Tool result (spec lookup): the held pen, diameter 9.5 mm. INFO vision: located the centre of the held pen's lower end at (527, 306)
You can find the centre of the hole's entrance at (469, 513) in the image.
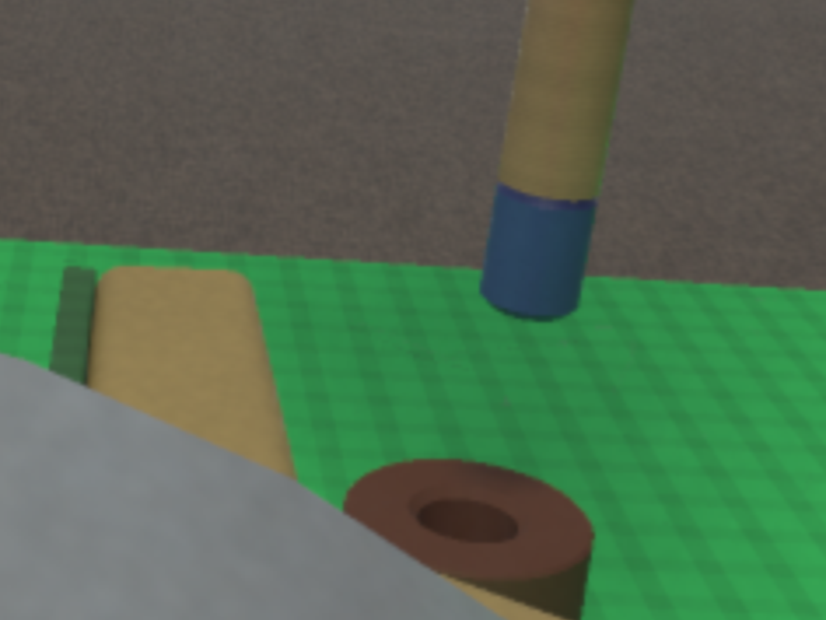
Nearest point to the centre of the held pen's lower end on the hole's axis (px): (499, 293)
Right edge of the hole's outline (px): (519, 521)
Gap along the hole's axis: 23.5 mm
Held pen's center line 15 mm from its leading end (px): (553, 155)
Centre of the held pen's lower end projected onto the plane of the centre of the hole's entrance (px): (495, 529)

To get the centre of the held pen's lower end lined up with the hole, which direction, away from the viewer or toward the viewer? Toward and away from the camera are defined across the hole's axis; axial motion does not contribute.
Away

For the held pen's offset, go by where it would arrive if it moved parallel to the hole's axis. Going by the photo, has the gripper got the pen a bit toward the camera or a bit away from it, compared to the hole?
A bit toward the camera, 2.6 mm.
